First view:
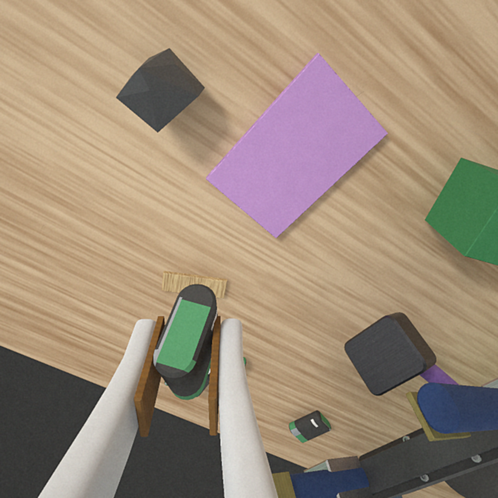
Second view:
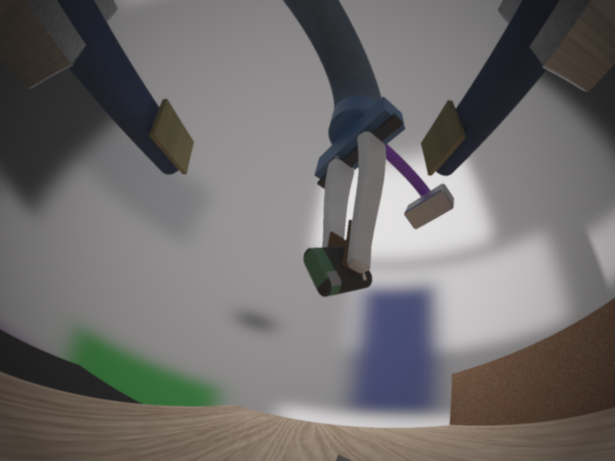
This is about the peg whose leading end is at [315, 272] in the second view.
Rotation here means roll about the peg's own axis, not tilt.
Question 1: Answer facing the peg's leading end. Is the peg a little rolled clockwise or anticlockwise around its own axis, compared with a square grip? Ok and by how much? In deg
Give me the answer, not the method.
anticlockwise, 17 degrees
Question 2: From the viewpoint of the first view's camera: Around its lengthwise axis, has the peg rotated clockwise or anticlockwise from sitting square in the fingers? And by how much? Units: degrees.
clockwise, 17 degrees
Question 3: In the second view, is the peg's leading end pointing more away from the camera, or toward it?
toward
